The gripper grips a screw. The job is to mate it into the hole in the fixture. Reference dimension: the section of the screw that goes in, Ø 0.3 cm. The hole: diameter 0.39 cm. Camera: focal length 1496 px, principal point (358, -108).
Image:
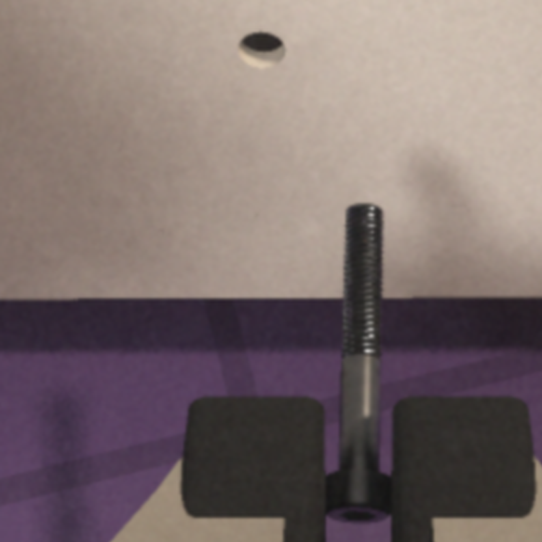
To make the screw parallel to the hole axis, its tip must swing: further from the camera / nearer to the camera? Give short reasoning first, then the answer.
Tip at (364, 210)
20 mm back along its center line: (358, 484)
If it were straight, that would be at (365, 442)
The difference has a component of 55.0 px further from the camera
At about 8.91 px/mm, that's 55.0 / 8.91 = 6.2 mm
Its back end leans asin(6.2 / 20) = 18° that way, so its tip points nearer to the camera
Answer: Further
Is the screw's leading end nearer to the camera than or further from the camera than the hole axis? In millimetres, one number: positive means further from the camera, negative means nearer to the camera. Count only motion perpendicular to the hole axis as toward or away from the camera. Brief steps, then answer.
Tip at (364, 210), hole at (261, 49)
Gap along the axis ≈ 13.3 mm
Pushed straight in, it lands at (364, 89)
Its miss has a component of 36.5 px further from the camera
Scale that way ≈ 9.05 px/mm
Offset = 36.5 / 9.05 = 4.0 mm
Answer: 4.0
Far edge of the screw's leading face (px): (363, 218)
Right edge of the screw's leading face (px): (384, 211)
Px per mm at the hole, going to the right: 12.3
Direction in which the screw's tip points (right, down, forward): [0.02, -0.80, 0.59]
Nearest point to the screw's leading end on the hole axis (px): (252, 169)
